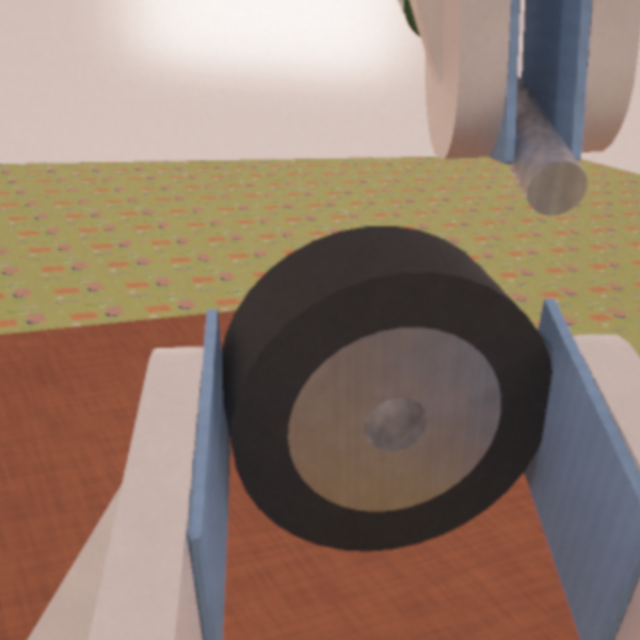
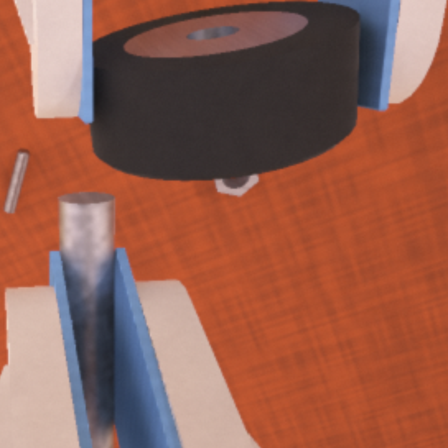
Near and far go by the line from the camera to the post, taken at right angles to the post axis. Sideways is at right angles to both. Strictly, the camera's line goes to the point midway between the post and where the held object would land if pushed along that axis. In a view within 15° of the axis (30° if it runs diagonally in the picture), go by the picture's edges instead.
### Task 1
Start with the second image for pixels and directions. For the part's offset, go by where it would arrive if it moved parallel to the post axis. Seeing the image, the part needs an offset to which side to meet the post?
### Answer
The left
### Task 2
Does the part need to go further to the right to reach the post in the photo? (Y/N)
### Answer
N
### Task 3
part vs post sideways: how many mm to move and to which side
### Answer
13.8 mm, left
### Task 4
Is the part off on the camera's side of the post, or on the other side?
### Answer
the other side
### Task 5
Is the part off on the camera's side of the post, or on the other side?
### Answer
the other side
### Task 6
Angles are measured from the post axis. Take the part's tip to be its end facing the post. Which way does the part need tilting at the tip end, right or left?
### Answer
Left
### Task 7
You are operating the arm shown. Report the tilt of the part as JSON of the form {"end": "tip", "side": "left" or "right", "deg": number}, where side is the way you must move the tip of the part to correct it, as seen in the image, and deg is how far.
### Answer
{"end": "tip", "side": "left", "deg": 6}
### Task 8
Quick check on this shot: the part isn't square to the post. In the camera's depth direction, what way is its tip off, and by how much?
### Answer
Away from the camera, 11°
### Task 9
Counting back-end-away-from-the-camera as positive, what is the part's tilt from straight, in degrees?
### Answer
-11 degrees
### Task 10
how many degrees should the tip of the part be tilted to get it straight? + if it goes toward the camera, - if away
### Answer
+11°
